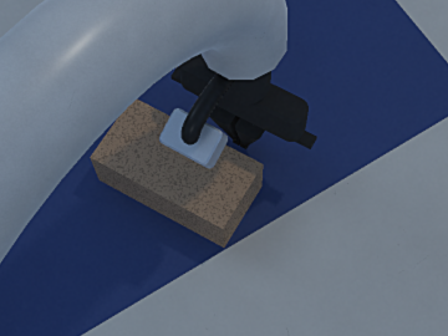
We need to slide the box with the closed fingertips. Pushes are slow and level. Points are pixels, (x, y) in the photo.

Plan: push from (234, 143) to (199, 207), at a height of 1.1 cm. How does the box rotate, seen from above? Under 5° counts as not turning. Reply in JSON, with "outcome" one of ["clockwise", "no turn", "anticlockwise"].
{"outcome": "clockwise"}
